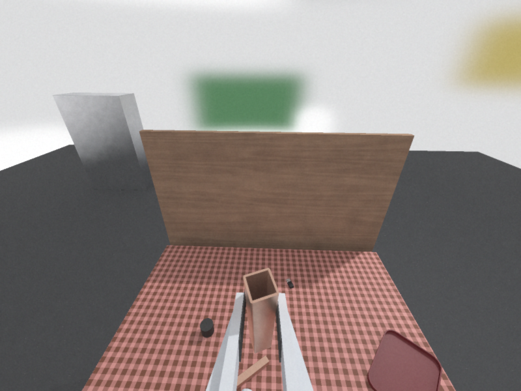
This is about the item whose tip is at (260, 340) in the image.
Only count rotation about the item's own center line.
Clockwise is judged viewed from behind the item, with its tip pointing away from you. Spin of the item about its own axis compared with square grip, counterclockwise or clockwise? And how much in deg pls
counterclockwise, 19 degrees
